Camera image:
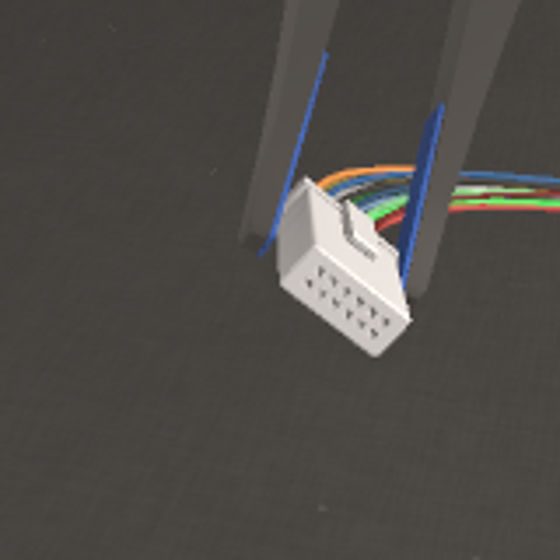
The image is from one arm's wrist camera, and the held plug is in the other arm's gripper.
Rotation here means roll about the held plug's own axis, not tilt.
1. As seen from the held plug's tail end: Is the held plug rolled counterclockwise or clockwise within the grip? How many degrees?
17° counterclockwise

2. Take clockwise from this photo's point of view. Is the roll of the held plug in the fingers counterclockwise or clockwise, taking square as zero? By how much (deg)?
17° clockwise

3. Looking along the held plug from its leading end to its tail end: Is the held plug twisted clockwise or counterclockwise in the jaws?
clockwise

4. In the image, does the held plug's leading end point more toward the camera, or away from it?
toward

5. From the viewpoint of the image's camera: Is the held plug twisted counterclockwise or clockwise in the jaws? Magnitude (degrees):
17° clockwise
